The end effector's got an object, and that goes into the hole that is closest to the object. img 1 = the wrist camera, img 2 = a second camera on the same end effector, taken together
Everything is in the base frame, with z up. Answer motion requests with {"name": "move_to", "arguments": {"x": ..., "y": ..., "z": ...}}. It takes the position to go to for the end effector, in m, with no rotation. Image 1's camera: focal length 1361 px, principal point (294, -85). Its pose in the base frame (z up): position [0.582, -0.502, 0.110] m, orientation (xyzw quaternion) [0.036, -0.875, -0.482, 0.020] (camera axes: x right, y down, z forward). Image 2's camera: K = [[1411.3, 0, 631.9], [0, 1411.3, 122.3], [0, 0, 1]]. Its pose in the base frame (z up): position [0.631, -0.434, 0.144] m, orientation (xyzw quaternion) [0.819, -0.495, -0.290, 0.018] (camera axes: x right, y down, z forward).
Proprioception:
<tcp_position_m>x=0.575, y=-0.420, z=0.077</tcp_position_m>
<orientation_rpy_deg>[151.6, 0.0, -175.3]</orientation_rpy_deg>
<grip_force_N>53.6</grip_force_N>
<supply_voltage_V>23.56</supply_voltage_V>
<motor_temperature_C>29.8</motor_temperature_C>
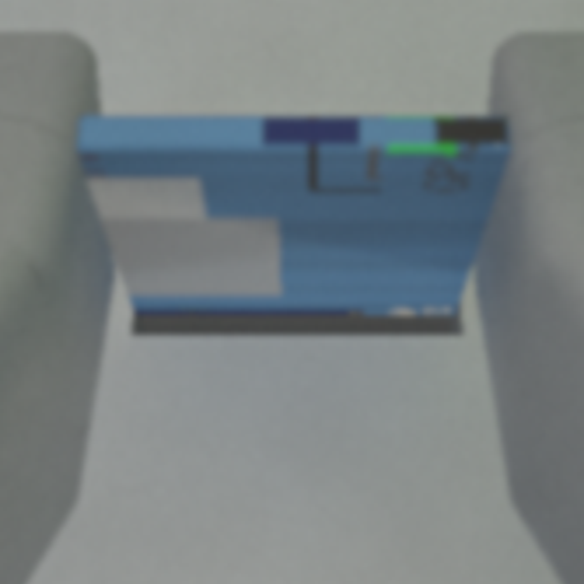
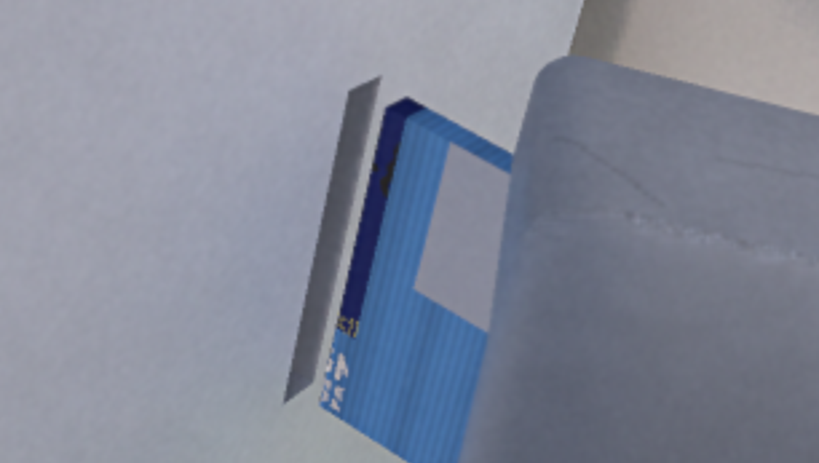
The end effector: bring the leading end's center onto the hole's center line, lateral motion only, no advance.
{"name": "move_to", "arguments": {"x": 0.575, "y": -0.420, "z": 0.077}}
